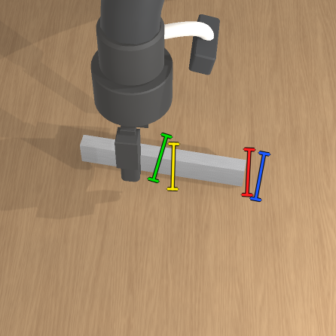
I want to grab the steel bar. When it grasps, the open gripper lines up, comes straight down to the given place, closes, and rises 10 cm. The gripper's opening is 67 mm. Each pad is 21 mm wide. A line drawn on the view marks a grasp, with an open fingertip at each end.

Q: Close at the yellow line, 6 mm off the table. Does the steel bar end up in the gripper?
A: Yes.
